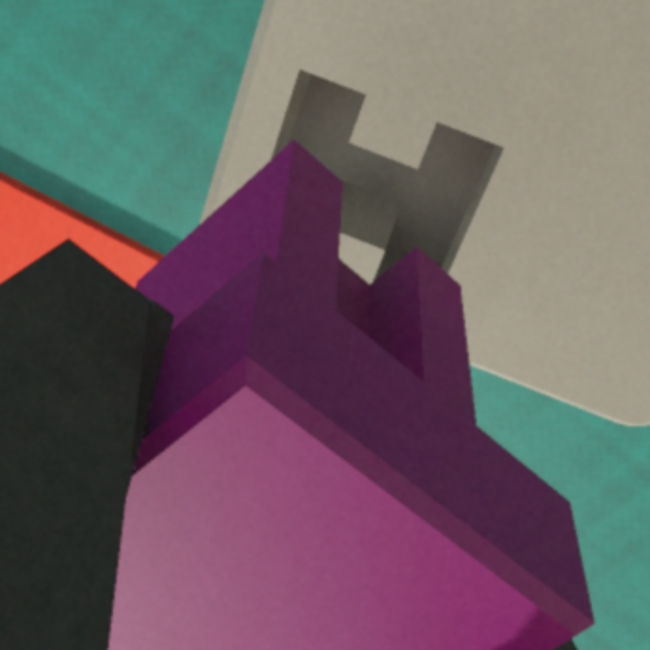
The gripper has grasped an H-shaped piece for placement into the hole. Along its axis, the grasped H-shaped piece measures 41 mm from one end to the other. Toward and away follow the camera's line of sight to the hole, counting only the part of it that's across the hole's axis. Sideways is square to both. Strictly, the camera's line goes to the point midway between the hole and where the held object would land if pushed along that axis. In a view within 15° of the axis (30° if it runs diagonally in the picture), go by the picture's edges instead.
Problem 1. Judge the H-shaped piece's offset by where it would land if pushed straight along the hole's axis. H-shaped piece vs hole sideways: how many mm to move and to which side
3.2 mm, right
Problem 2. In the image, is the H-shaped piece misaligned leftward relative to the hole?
Yes
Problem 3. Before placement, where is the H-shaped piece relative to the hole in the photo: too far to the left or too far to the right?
It's too far to the left.
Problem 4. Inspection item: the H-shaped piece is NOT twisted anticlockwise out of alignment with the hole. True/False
True
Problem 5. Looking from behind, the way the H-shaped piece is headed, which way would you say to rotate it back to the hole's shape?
Counterclockwise.
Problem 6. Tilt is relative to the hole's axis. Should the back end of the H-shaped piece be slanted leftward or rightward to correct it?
It should be slanted leftward.
